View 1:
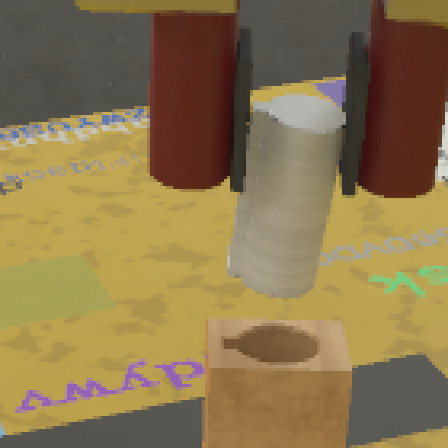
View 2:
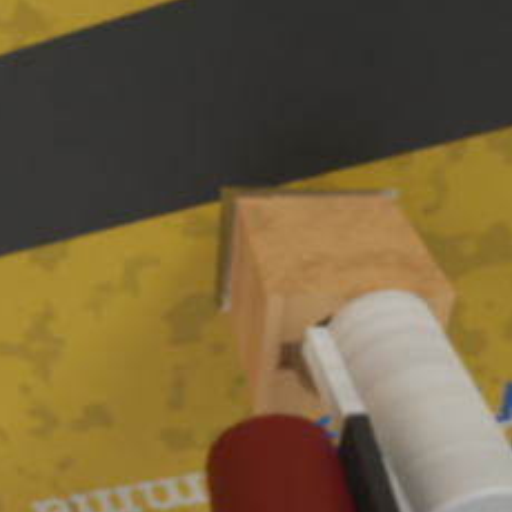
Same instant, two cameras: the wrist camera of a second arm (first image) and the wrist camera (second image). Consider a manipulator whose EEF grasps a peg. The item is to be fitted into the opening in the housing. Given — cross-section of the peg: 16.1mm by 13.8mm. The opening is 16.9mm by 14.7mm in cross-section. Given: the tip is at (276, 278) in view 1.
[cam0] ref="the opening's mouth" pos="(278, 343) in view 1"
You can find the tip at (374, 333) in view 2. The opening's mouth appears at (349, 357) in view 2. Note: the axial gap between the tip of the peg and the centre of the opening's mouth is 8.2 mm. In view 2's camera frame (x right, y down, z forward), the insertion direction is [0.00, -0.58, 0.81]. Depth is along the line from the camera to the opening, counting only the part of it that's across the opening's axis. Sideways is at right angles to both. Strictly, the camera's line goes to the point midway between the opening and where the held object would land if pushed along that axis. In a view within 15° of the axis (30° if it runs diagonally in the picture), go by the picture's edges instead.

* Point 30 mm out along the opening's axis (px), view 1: (289, 178)
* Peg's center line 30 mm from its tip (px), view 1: (305, 120)
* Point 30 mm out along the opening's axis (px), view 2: (413, 509)
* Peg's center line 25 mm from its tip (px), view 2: (453, 485)
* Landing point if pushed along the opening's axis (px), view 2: (358, 299)
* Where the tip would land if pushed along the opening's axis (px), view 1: (273, 321)
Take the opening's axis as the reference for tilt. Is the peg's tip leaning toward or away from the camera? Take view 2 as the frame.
It's leaning toward the camera.
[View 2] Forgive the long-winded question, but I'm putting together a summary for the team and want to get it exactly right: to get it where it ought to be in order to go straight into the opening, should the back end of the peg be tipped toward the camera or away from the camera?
Toward
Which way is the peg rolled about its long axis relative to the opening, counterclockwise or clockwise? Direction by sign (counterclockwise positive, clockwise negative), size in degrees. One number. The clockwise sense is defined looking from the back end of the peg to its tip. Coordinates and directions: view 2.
-1
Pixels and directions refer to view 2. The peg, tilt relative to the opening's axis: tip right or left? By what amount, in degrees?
Left, 1 deg
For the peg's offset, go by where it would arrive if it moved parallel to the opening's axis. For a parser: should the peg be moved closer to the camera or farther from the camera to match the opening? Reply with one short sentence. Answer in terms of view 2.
It should be moved farther from the camera.
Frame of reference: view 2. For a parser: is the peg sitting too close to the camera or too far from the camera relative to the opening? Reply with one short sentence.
It is too close to the camera.
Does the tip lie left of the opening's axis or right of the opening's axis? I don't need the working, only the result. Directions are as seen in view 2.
Right
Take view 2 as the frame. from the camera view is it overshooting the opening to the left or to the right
to the right
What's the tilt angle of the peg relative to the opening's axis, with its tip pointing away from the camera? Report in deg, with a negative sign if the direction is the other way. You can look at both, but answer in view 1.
7
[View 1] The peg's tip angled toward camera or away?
away
